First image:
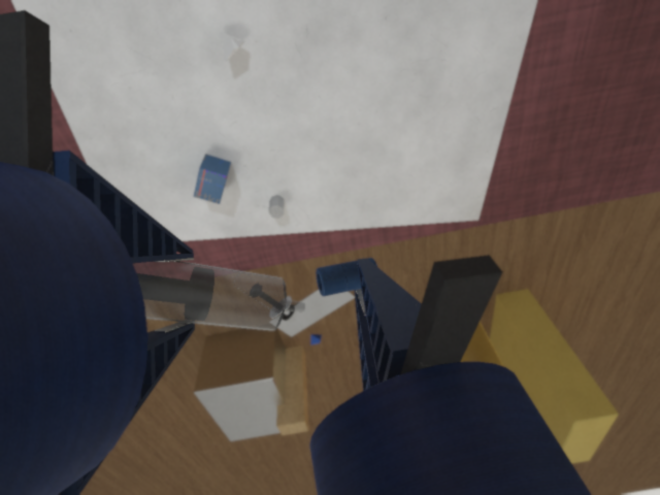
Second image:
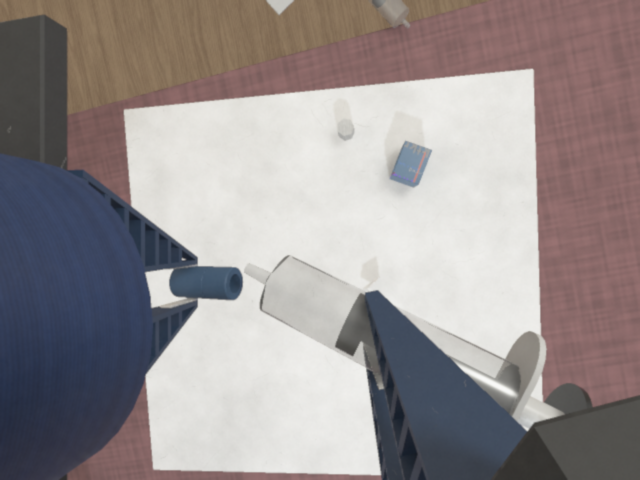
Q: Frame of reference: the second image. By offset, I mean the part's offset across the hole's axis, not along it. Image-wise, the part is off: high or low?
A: High
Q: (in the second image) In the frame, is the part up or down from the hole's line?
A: It's up from the line in the frame.
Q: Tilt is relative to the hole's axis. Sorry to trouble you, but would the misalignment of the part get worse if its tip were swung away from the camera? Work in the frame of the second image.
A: No
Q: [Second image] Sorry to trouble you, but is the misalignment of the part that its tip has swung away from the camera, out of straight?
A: No
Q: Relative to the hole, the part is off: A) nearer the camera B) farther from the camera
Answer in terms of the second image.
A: A
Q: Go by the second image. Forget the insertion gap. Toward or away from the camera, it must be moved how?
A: Away from the camera
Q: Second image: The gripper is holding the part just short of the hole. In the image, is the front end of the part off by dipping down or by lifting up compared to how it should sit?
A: up
